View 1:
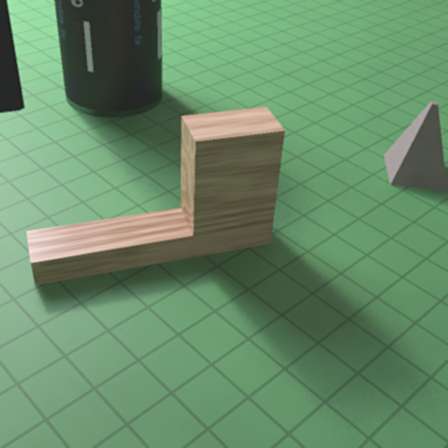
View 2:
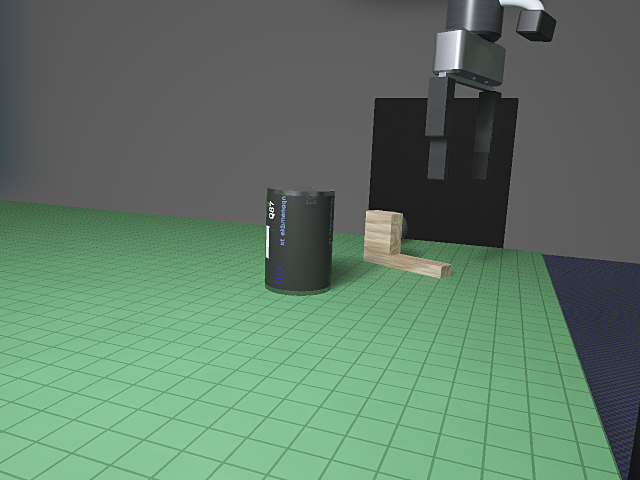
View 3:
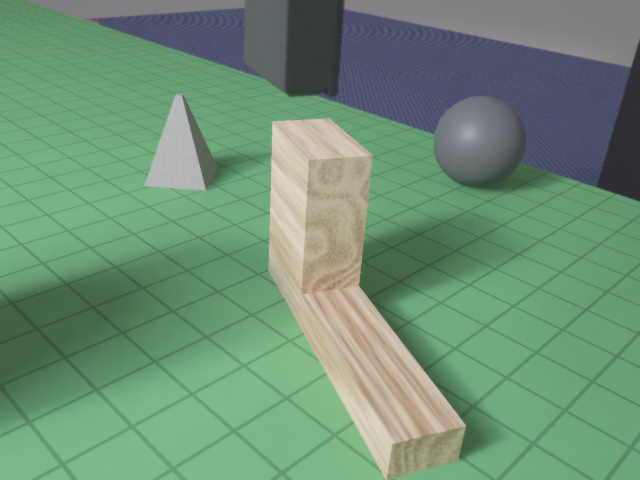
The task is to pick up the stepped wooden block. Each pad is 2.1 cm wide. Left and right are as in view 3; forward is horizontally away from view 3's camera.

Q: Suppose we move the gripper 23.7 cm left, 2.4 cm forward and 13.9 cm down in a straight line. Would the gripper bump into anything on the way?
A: Yes.
